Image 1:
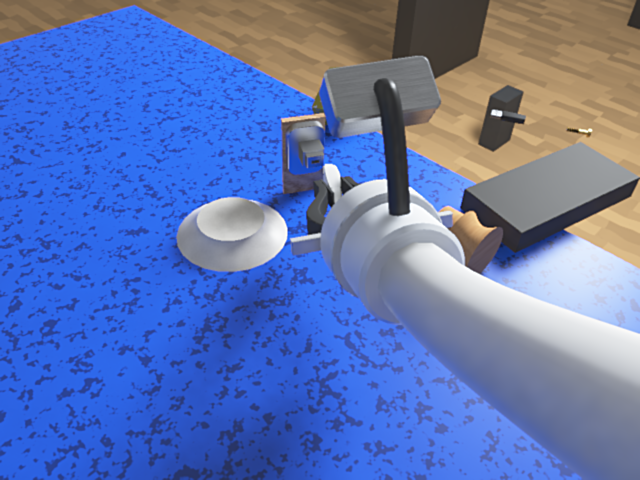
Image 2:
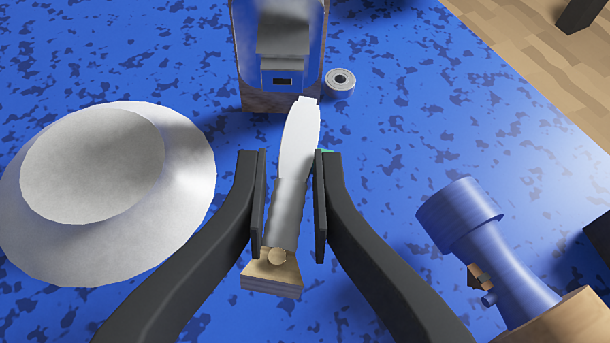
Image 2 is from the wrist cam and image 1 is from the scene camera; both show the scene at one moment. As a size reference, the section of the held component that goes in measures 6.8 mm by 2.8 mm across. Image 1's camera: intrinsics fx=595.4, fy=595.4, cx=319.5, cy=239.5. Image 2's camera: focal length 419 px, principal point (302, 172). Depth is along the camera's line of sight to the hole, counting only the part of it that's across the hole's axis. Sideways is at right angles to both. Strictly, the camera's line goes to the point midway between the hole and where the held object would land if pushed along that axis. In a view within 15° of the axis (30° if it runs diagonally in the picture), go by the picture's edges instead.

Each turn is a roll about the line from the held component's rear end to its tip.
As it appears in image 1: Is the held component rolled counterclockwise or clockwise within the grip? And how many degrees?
clockwise, 5°
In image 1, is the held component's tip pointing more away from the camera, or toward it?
away
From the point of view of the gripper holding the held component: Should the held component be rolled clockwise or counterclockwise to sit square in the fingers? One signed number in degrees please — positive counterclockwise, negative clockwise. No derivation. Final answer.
5
